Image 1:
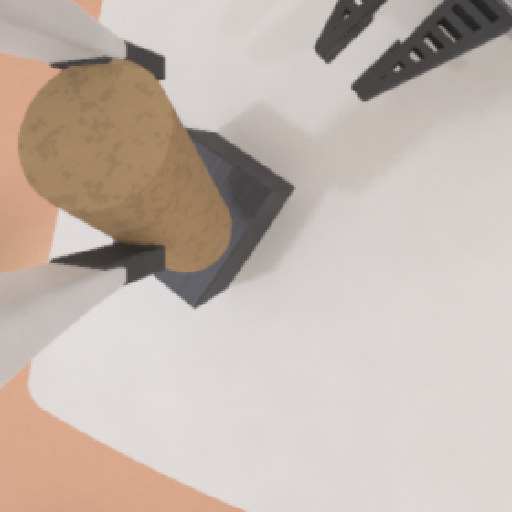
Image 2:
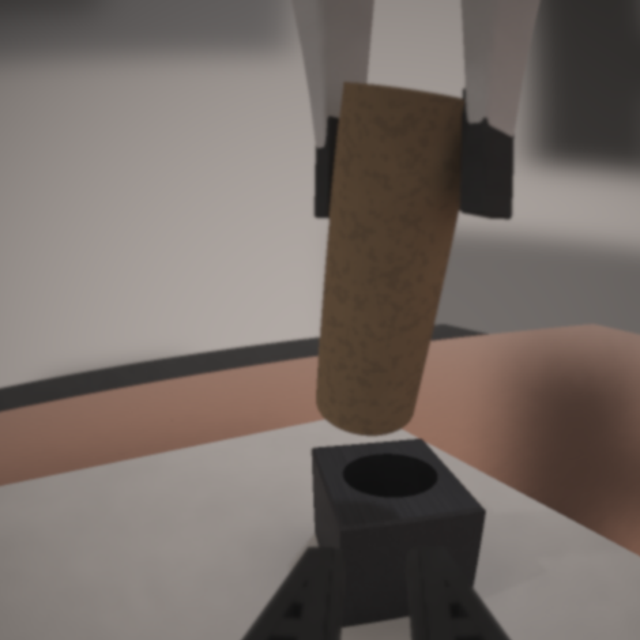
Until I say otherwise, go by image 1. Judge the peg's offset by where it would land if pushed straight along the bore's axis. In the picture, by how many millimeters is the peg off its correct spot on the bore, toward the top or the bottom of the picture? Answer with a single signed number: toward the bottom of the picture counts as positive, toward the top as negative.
+3.2 mm
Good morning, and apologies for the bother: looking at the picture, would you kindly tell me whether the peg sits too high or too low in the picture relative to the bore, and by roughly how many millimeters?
Too low, by 3.2 mm
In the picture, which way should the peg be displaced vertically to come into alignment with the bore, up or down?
Up
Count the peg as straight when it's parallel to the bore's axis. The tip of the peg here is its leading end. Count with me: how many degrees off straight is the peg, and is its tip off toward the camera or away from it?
16.3 degrees, away from the camera.
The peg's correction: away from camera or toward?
Away from the camera.
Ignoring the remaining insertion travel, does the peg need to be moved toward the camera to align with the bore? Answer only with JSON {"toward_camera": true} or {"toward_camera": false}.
{"toward_camera": false}
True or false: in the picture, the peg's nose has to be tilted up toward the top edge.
True
